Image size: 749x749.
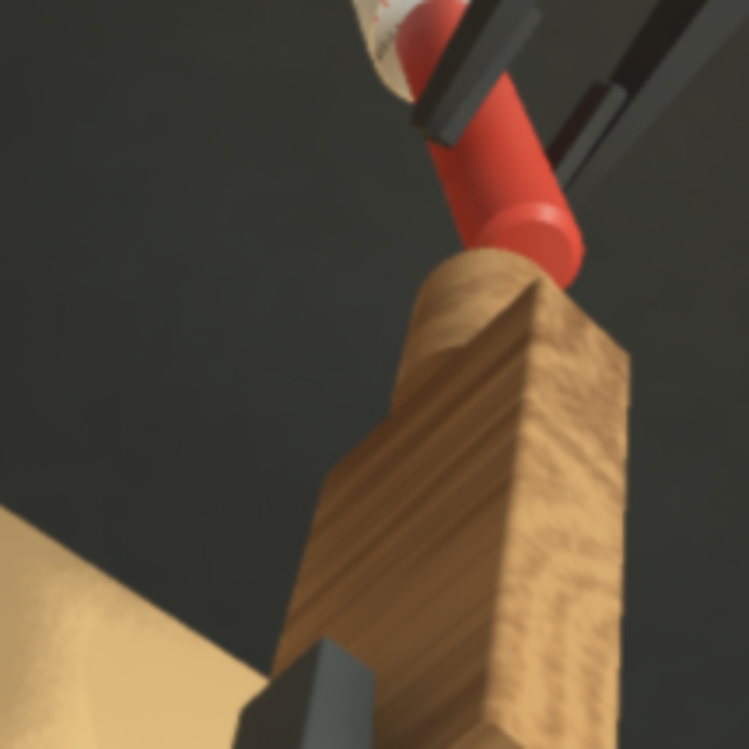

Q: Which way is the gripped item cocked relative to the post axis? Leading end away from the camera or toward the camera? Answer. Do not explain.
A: away
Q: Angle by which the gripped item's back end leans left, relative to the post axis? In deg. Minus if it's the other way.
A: 11.5
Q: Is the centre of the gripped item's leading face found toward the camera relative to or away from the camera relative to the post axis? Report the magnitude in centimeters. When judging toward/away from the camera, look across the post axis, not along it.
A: away, 0.15 cm
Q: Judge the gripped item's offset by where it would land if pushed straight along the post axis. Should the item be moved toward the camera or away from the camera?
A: toward the camera
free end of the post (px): [529, 261]
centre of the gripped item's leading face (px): [489, 321]
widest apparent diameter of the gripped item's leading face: 153 px
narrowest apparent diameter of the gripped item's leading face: 142 px
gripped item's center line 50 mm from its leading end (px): [452, 550]
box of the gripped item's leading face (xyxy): [414, 248, 565, 390]
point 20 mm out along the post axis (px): [564, 348]
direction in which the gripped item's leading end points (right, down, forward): [0.09, -0.60, 0.79]
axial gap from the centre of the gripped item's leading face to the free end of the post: 0.64 cm
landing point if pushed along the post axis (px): [480, 294]
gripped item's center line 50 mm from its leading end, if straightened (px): [581, 579]
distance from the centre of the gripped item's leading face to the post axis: 0.66 cm
